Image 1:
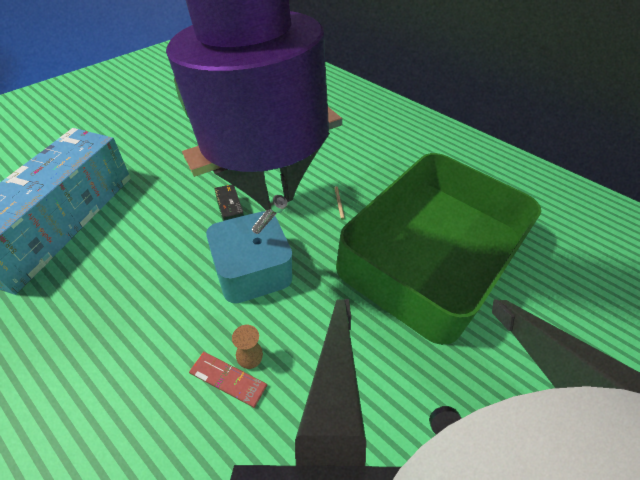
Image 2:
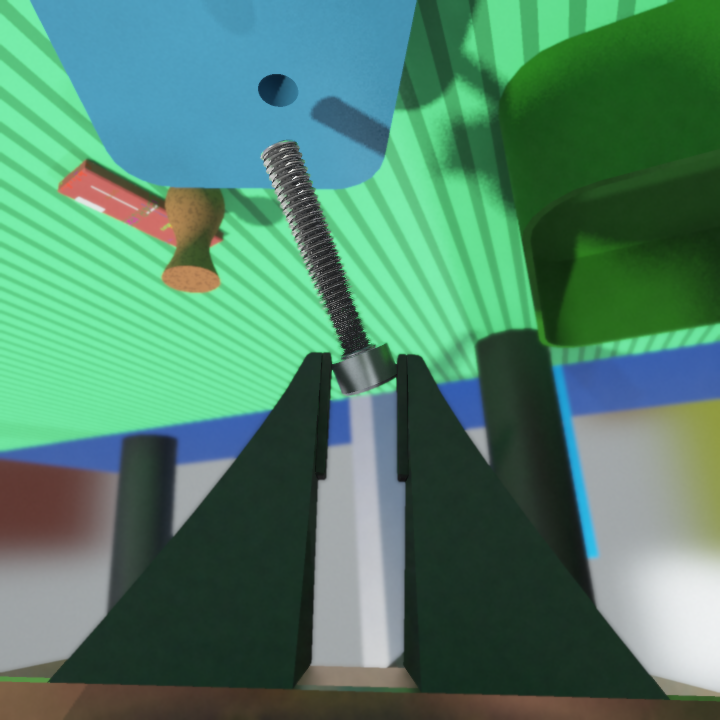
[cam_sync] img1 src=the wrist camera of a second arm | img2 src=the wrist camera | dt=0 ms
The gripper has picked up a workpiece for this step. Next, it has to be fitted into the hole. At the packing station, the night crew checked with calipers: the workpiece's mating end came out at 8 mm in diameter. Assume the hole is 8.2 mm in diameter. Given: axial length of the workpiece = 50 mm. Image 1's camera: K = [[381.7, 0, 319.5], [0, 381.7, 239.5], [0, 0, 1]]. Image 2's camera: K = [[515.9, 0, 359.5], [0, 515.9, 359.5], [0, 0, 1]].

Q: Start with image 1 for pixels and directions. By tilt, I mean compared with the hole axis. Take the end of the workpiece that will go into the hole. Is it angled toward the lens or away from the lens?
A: Away from the lens
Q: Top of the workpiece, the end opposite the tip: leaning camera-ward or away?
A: Camera-ward
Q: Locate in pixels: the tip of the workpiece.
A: [256, 230]
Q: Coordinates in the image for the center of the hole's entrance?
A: [257, 241]
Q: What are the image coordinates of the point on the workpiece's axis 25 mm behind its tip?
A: [267, 216]
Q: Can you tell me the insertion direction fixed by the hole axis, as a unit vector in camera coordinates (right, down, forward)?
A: [-0.05, 0.65, 0.76]
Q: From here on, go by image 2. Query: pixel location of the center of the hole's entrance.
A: [278, 90]
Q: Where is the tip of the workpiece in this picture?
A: [278, 148]
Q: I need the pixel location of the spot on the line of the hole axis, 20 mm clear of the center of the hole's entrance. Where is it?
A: [278, 171]
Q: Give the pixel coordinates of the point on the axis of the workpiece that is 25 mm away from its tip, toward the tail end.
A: [325, 269]
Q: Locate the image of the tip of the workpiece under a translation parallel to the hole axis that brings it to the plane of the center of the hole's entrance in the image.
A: [278, 91]
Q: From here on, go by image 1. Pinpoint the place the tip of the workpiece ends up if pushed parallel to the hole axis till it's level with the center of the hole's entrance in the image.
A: [257, 241]
